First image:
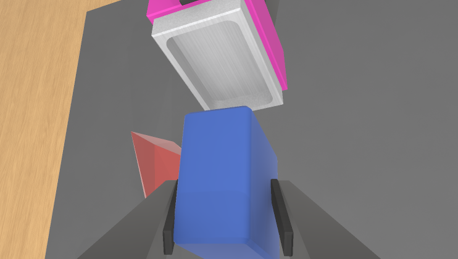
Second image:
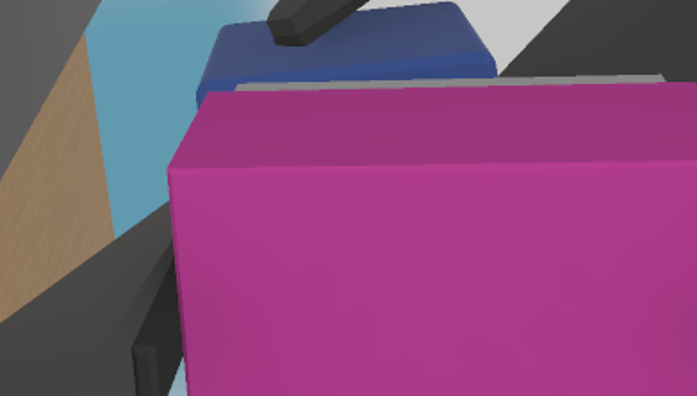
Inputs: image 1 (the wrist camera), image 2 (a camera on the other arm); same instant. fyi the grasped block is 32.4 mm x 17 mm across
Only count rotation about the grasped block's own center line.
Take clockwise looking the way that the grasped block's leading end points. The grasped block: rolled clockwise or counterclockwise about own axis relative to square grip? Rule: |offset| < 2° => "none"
counterclockwise
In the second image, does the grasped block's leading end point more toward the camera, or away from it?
toward
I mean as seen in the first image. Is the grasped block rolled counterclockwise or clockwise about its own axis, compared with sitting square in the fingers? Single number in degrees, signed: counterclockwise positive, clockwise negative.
18
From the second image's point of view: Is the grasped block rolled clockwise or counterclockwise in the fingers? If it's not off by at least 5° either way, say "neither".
clockwise
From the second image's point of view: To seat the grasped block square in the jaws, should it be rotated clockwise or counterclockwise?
counterclockwise
